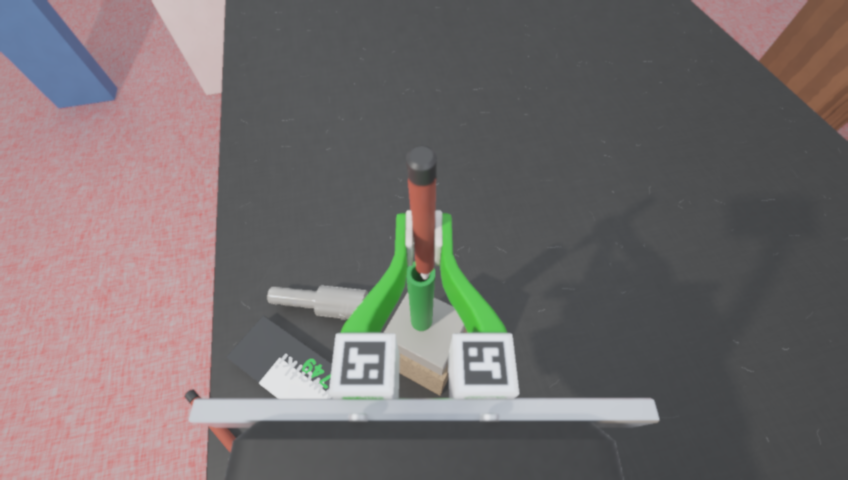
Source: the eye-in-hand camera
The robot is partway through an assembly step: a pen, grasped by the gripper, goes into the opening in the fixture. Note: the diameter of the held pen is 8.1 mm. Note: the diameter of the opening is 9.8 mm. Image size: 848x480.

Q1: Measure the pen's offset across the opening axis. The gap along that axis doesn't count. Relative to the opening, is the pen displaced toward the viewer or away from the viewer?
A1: Toward the viewer

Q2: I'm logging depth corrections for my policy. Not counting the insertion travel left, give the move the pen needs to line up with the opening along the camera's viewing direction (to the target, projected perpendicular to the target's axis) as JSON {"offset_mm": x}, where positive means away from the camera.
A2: {"offset_mm": 6}

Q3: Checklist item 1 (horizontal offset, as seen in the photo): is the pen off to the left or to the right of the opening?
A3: Right

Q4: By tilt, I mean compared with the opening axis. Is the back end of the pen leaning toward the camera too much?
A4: Yes

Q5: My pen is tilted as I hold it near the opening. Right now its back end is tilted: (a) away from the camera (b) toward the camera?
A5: b
